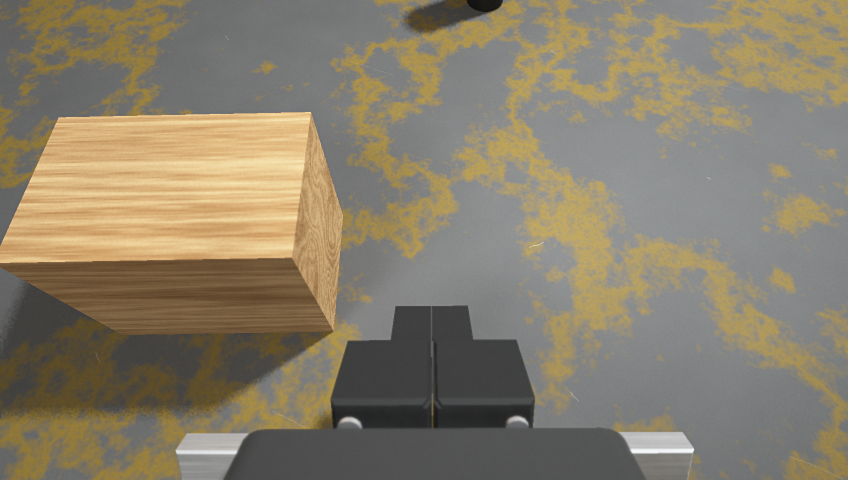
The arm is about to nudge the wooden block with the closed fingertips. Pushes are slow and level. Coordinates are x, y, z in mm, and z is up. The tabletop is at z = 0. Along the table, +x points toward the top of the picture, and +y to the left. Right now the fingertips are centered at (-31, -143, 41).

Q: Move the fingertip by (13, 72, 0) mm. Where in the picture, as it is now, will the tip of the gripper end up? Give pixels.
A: (210, 298)

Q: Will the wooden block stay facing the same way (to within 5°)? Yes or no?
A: Yes

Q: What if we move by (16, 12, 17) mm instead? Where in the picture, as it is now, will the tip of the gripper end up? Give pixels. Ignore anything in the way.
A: (390, 266)

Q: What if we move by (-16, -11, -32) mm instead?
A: (463, 410)

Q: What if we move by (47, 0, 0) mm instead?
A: (430, 209)
